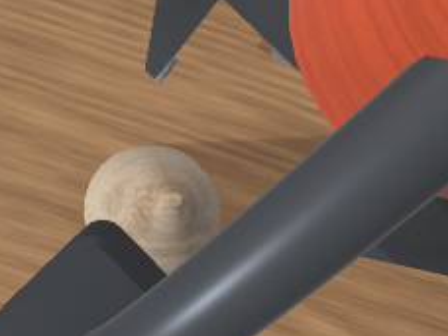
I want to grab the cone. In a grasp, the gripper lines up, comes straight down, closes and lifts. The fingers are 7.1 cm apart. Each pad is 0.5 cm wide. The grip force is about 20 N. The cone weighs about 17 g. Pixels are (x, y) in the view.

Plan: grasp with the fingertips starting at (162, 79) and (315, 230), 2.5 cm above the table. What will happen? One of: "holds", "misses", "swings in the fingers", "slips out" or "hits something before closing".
misses
